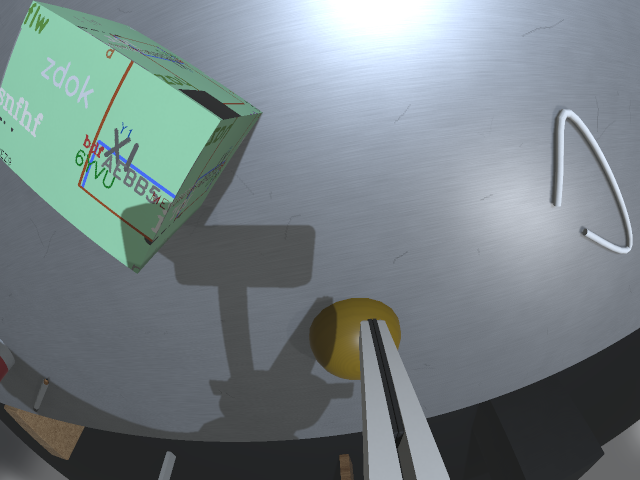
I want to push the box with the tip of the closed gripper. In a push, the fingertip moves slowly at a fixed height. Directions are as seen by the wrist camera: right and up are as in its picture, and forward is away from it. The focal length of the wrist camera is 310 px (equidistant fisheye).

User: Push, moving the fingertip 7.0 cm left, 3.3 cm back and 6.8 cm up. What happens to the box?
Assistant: It slides, and turns counterclockwise by about 20° (seen from above).

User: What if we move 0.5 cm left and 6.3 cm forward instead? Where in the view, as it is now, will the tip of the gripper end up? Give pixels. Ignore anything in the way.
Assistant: (342, 295)

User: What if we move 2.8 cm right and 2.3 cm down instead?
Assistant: (442, 380)

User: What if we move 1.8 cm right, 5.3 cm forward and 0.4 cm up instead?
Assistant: (390, 290)

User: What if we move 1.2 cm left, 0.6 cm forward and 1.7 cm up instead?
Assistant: (334, 276)

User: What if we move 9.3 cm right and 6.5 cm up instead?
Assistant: (571, 159)

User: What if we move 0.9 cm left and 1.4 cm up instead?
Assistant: (345, 287)

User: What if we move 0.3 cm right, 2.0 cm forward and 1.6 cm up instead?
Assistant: (370, 274)
